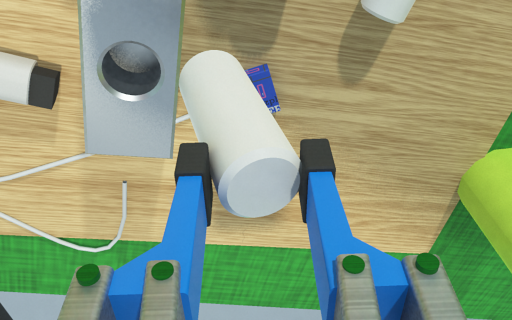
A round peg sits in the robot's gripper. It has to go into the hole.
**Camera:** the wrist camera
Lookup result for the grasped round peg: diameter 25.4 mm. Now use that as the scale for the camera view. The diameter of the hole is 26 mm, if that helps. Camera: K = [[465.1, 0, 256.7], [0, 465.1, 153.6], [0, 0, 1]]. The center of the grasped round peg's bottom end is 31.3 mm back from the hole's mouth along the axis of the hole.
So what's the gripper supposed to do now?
Swing the round peg's rear end 10° left, pivoting on its tip. Move the round peg 32.5 mm left and 15.9 mm farther from the camera. Then push it straight in.
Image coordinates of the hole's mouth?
x=131, y=72
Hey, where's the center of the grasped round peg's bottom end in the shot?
x=210, y=78
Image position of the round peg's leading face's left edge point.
x=183, y=78
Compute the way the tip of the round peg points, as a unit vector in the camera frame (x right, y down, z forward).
[-0.30, -0.58, 0.76]
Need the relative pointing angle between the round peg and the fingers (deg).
16°
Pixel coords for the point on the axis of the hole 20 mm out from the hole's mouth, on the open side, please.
x=126, y=93
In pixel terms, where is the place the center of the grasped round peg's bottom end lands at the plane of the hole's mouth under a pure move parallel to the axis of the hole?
x=207, y=46
